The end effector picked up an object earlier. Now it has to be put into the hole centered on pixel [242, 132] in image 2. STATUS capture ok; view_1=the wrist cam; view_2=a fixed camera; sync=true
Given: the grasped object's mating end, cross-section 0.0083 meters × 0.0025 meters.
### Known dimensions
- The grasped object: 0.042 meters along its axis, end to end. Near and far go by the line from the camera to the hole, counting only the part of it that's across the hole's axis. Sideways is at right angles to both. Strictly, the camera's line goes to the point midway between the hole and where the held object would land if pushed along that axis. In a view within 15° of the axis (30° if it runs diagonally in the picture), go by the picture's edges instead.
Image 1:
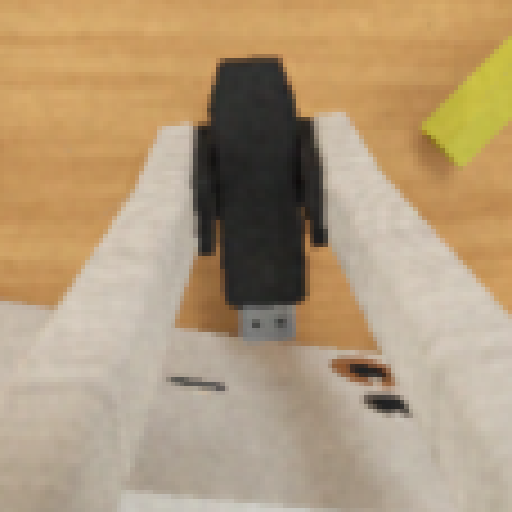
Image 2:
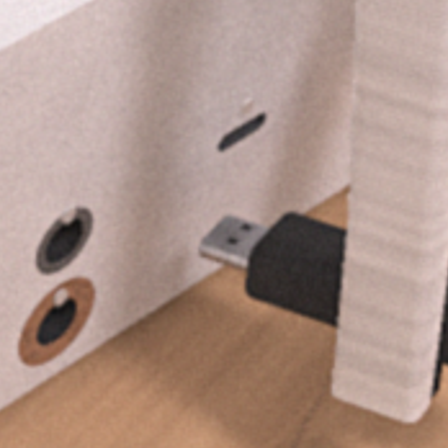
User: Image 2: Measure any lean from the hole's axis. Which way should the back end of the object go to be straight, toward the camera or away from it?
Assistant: Toward the camera, by 7°.
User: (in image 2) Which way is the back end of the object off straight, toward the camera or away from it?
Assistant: Away from the camera, by 7°.
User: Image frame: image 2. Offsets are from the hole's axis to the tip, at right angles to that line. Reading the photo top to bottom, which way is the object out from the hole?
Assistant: Toward the bottom
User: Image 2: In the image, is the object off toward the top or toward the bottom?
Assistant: Bottom
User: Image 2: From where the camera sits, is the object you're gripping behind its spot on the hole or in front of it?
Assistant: In front
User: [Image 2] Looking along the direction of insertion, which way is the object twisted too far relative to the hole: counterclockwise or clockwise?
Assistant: clockwise
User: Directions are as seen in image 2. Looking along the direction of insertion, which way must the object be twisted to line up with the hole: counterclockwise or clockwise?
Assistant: counterclockwise
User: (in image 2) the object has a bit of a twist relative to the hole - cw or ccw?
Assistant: cw
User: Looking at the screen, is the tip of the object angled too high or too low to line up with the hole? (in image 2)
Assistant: Too low
